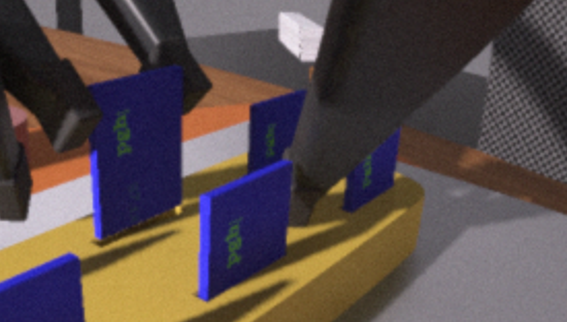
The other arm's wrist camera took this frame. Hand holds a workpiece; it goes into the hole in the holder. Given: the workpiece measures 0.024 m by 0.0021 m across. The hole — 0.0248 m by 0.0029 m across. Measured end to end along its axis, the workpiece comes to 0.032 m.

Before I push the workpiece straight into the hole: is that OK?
Yes. It's lined up and straight, so push it straight in.
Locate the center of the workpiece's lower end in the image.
(140, 220)
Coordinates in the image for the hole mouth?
(140, 224)
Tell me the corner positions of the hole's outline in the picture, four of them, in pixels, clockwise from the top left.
(92, 241), (175, 205), (184, 209), (101, 246)
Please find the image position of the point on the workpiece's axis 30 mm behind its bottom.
(137, 84)
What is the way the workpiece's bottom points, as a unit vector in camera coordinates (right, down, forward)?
[0.03, 0.90, 0.44]
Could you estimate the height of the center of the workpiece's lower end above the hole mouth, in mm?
1.2 mm
